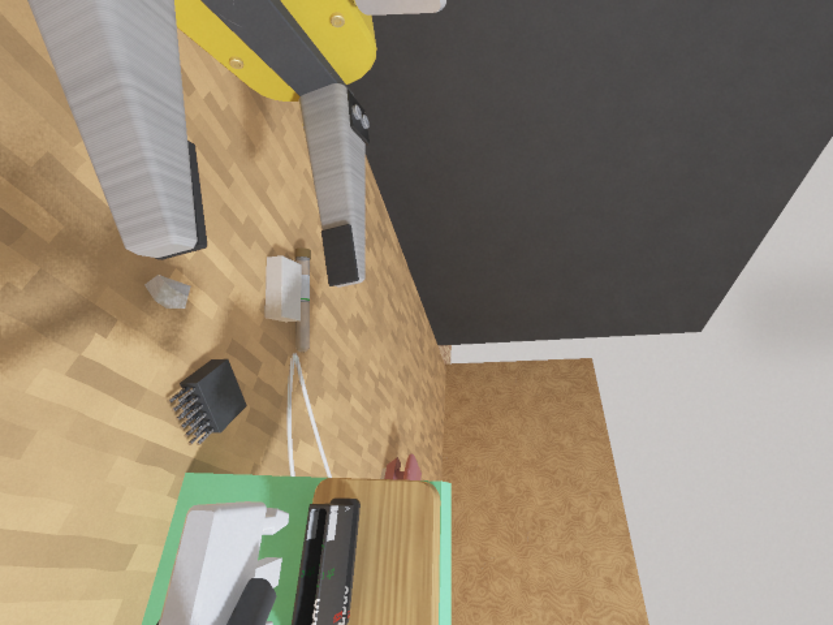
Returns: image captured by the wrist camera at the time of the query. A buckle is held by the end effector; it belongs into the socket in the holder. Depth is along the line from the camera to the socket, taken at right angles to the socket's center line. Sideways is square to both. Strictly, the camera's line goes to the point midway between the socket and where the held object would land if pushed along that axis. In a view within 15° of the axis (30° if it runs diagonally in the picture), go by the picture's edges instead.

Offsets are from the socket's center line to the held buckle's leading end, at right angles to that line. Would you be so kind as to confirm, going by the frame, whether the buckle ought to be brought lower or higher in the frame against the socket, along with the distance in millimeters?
Lower, 2 mm

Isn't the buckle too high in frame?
Yes

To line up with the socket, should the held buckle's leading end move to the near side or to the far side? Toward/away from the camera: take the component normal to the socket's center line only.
Near side

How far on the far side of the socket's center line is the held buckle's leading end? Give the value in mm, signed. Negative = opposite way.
+2

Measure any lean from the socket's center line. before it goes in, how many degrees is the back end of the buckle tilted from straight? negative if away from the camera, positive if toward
+9.5°

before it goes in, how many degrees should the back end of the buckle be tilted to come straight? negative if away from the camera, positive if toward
-9.5°

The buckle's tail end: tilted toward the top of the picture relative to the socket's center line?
No
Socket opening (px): (310,567)
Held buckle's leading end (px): (273,570)
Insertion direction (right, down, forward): [0.24, 0.43, 0.87]
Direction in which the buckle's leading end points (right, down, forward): [0.06, 0.42, 0.90]
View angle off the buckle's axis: 23.7°
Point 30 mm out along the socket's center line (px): (253,585)
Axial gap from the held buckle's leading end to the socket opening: 18 mm
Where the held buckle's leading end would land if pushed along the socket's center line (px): (304,561)
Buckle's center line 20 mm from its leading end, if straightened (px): (225,584)
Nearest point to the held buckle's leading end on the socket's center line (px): (279,577)
